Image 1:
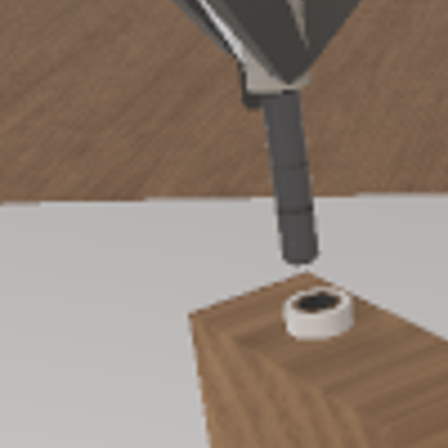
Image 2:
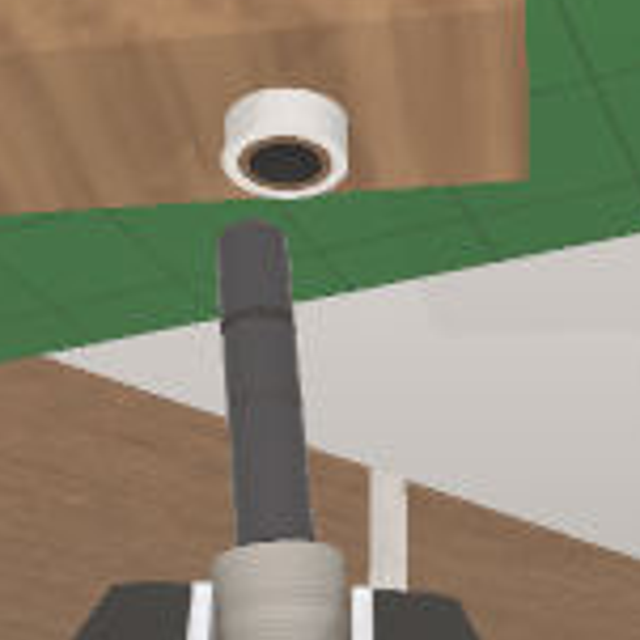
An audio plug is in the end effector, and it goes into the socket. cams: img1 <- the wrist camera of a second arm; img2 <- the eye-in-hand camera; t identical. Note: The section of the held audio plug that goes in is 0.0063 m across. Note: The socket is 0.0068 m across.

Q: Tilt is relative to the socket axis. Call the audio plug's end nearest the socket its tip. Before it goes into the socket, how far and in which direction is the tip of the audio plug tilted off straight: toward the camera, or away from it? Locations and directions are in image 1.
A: 7.1° toward the camera
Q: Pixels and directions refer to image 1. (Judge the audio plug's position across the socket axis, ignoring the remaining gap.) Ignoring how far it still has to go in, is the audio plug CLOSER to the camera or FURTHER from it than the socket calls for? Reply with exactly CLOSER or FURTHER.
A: CLOSER
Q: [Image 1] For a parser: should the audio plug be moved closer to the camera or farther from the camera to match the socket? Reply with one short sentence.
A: It should be moved farther from the camera.
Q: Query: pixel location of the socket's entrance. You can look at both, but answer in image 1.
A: [317, 302]
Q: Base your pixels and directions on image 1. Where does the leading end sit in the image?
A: [301, 261]
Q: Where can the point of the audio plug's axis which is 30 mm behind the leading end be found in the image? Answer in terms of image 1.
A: [279, 85]
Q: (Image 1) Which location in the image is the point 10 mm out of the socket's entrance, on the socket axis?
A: [310, 249]
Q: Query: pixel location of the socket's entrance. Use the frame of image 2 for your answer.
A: [285, 163]
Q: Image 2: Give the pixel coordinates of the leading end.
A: [250, 231]
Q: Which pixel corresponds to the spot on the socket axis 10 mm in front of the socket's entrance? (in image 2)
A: [281, 256]
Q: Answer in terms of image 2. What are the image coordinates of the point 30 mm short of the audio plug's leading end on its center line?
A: [277, 560]
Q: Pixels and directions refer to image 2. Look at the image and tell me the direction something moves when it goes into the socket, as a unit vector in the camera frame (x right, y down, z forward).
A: [0.06, -0.88, 0.46]
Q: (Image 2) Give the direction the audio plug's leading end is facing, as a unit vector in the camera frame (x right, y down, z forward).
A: [-0.05, -0.90, 0.43]
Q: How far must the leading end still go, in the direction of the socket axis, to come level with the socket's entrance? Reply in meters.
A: 0.0094 m
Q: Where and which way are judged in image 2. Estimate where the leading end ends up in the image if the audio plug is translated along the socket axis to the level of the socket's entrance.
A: [254, 144]
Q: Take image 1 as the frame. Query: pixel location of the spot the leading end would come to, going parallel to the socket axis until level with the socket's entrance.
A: [307, 312]
